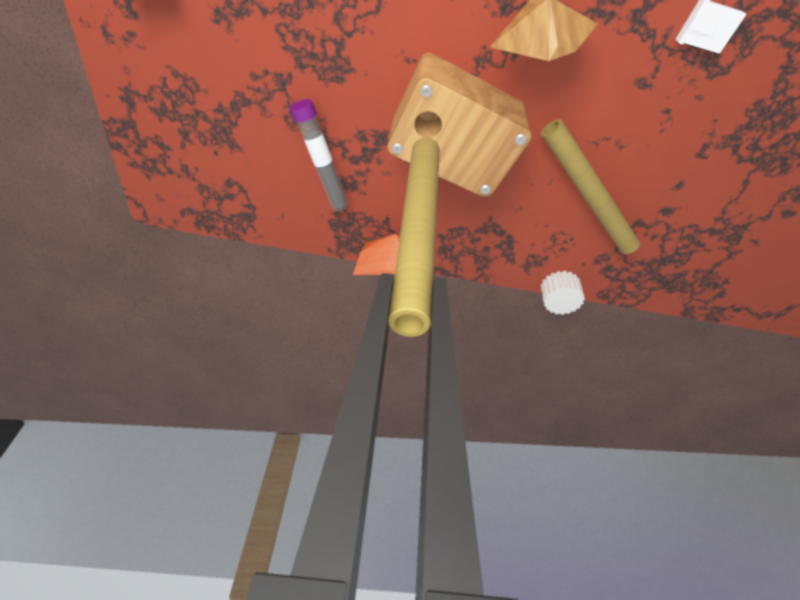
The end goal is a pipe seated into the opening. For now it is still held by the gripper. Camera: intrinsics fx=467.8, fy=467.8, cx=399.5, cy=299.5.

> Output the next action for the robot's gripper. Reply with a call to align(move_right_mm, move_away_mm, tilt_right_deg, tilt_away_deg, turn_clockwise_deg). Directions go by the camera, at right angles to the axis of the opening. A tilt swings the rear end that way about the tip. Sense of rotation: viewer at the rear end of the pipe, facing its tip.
align(0.0, 0.5, 0, 0, 0)
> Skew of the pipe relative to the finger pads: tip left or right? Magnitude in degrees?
Right, 0.4°
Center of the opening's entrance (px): (428, 124)
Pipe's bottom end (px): (425, 150)
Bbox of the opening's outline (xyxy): [414, 111, 441, 137]
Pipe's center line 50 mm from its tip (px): (420, 211)
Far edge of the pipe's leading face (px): (424, 163)
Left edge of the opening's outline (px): (414, 123)
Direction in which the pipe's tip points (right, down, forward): [0.09, -0.71, 0.70]
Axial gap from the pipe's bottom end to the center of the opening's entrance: 28 mm
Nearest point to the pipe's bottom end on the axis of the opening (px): (425, 151)
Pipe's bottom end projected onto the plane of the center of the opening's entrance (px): (428, 123)
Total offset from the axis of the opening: 0 mm
